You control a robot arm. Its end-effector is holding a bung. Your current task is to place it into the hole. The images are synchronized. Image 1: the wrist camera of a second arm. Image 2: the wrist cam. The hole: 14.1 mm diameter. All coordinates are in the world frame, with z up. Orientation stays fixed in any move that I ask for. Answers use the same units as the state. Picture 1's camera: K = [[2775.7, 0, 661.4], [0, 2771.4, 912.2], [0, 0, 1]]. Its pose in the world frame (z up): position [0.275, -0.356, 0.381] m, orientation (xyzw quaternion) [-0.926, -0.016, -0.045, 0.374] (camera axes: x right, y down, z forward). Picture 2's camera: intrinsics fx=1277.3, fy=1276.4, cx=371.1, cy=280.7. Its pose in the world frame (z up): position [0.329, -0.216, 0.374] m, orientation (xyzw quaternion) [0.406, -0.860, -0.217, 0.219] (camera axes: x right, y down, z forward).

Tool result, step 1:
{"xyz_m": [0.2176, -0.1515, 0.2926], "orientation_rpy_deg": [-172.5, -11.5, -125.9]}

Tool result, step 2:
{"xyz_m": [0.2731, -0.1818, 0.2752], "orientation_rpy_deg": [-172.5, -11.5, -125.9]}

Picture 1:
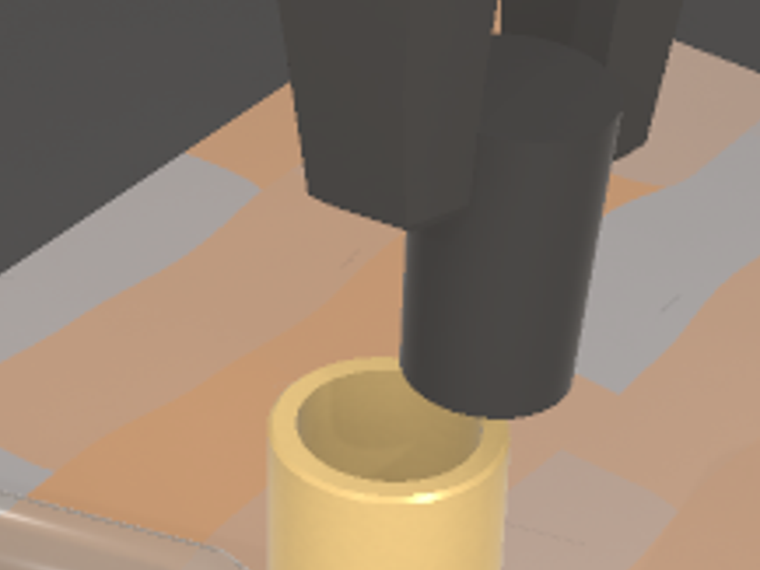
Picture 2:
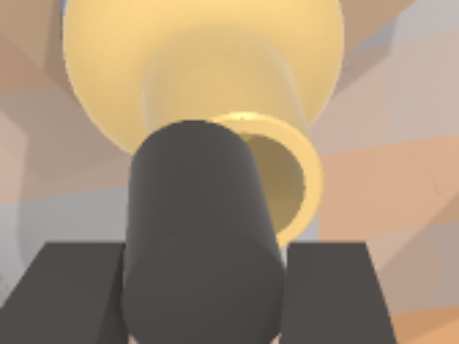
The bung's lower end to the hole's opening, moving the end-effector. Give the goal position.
[0.2661, -0.1830, 0.2701]
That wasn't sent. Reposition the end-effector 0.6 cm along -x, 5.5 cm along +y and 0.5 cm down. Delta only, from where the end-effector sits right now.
[-0.0060, 0.0550, -0.0050]
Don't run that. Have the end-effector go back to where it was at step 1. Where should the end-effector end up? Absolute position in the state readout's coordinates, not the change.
[0.2176, -0.1515, 0.2926]
